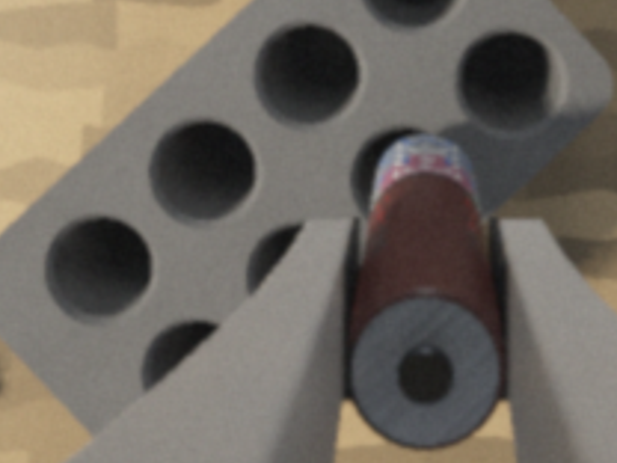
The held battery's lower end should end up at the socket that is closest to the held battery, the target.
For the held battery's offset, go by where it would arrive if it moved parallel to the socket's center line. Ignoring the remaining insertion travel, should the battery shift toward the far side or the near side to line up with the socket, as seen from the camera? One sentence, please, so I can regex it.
It should shift toward the far side.

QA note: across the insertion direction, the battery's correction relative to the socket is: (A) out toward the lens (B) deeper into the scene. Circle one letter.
B

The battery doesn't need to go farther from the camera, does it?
Yes, it does.

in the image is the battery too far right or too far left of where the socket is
too far right

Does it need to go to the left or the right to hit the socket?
left

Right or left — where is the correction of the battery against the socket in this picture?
Left
